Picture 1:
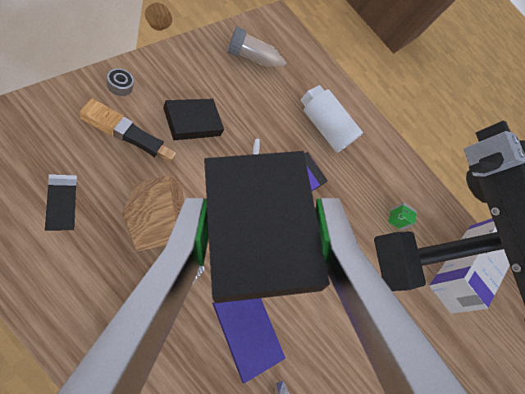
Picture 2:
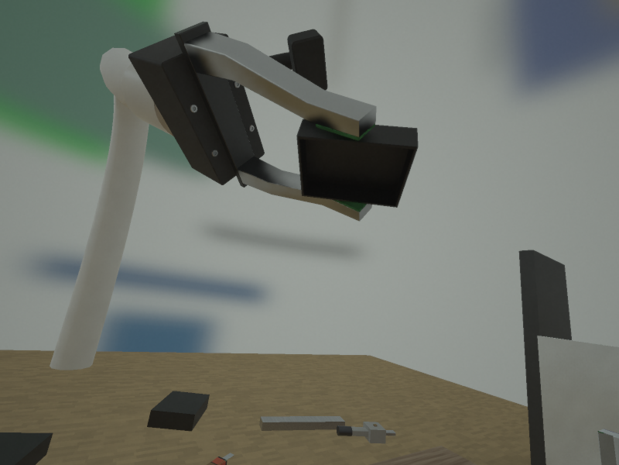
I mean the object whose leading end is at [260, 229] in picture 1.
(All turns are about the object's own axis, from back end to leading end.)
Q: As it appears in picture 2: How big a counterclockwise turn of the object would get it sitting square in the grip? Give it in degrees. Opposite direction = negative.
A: 7

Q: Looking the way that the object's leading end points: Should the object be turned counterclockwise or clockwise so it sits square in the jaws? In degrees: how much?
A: Clockwise, 7°

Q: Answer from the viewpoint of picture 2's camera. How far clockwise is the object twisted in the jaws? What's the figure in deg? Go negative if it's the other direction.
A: 7

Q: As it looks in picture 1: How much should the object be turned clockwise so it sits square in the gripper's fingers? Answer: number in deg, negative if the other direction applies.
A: 7

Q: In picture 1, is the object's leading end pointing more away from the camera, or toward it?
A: Away
